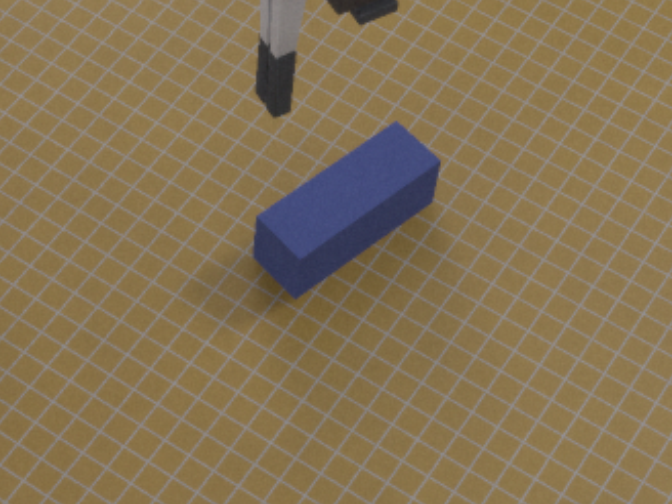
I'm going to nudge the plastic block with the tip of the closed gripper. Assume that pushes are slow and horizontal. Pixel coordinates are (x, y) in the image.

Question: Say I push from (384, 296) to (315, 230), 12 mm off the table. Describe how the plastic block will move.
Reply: It slides, and turns clockwise by about 30° (seen from above).
